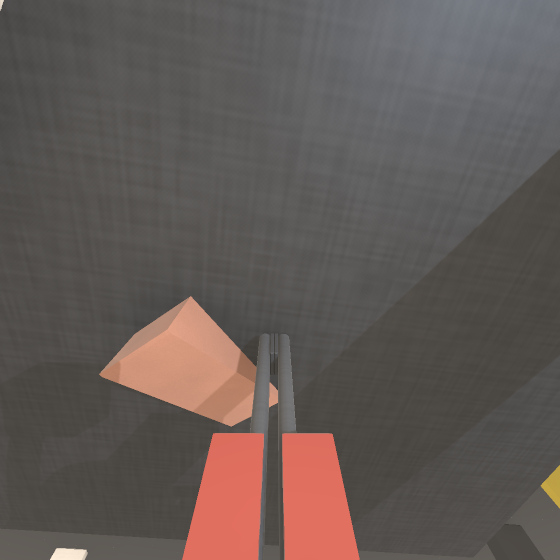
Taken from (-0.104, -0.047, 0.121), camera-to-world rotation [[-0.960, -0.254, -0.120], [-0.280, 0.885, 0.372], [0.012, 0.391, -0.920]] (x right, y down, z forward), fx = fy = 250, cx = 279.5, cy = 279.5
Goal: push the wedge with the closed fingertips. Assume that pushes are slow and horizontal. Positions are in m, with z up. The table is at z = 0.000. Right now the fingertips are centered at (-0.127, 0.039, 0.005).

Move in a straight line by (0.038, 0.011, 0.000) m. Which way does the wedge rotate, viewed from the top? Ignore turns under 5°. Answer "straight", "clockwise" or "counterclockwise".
counterclockwise
